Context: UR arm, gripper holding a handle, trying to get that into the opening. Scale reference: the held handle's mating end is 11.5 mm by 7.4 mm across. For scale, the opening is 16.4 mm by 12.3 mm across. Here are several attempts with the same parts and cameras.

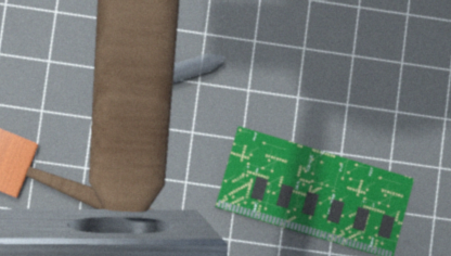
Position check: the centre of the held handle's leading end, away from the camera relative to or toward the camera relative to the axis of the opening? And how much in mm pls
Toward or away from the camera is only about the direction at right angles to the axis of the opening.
Toward, 2.1 mm
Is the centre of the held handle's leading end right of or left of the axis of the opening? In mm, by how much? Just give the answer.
Right, 0.8 mm
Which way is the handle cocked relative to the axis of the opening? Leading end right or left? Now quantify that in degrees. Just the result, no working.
Left, 2°
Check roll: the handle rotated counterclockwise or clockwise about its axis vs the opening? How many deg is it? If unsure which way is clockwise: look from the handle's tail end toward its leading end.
0°
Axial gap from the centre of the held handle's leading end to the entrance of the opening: 2.9 mm

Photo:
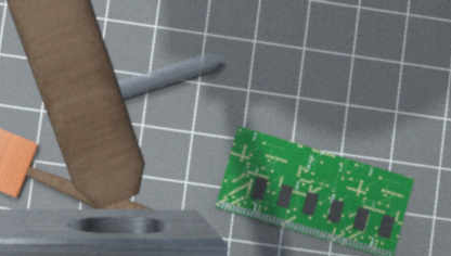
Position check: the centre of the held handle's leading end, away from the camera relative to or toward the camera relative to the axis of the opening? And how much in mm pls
0.0 mm
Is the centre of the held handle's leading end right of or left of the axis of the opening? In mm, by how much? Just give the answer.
Left, 0.3 mm
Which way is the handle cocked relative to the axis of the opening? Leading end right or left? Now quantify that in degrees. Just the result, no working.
Right, 20°
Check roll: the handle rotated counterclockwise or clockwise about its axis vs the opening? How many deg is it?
Clockwise, 2°
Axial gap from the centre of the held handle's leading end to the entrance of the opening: 4.0 mm

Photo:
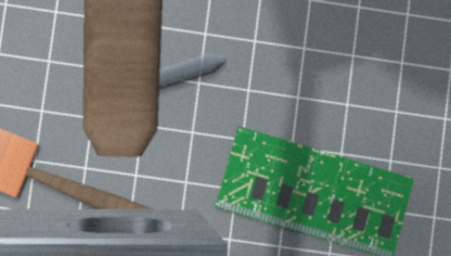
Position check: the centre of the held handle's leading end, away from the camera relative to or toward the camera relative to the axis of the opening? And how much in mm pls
Away, 2.1 mm
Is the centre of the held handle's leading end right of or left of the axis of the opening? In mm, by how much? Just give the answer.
Left, 0.2 mm
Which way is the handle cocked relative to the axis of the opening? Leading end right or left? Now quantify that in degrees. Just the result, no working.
0°
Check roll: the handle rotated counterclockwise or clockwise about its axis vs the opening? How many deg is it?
0°
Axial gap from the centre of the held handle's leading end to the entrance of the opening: 10.6 mm

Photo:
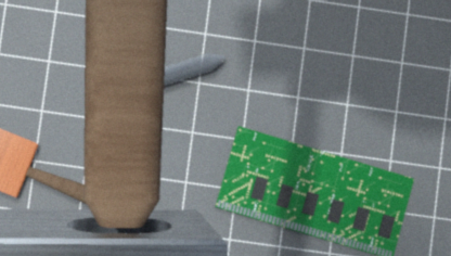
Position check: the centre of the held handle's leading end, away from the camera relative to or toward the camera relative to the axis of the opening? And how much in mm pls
Toward, 2.0 mm
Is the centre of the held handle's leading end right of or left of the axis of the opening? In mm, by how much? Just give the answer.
Right, 0.2 mm
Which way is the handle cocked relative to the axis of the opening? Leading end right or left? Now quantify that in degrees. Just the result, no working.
0°
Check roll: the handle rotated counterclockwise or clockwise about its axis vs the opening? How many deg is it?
0°
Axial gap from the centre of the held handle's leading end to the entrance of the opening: 0.4 mm

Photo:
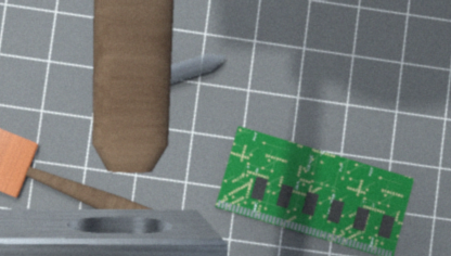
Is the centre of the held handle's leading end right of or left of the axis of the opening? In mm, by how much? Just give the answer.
Right, 1.4 mm
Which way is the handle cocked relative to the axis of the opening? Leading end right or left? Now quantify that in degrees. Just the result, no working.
0°
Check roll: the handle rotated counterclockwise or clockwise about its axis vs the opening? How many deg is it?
0°
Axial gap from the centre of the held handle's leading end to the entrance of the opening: 8.5 mm

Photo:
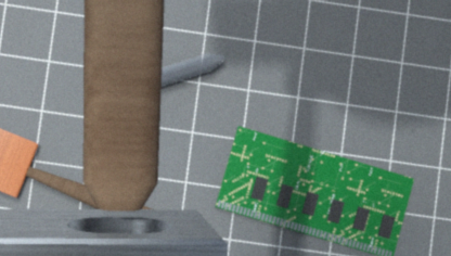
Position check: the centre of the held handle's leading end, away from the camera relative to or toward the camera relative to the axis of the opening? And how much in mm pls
0.0 mm
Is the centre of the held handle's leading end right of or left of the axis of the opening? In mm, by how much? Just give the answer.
0.0 mm
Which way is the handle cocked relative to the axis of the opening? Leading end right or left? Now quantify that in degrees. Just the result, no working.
0°
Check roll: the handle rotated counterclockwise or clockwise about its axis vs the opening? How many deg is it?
0°
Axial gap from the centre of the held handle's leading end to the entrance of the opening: 2.6 mm

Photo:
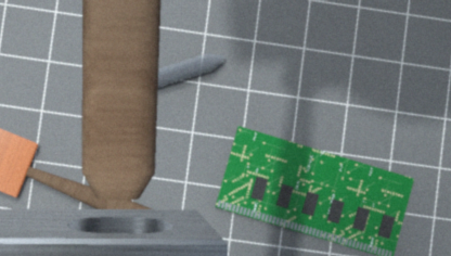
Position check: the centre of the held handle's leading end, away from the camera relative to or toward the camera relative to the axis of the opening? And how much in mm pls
Away, 2.7 mm
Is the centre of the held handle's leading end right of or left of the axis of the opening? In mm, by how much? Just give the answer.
Left, 0.4 mm
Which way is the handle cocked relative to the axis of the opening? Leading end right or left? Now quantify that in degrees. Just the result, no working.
0°
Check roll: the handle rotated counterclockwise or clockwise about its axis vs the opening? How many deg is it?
Clockwise, 4°
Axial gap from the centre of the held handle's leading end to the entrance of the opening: 3.9 mm

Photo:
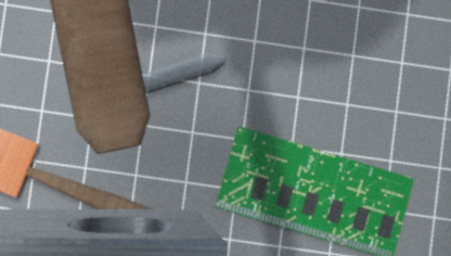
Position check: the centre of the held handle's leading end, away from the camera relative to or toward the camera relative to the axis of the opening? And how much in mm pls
Away, 0.1 mm
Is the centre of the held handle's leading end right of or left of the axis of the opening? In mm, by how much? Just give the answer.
Left, 0.4 mm
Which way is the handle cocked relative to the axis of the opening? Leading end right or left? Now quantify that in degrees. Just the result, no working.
Right, 12°
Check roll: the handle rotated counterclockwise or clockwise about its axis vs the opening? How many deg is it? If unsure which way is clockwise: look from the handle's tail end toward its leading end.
Counterclockwise, 13°
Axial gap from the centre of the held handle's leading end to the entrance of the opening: 11.7 mm
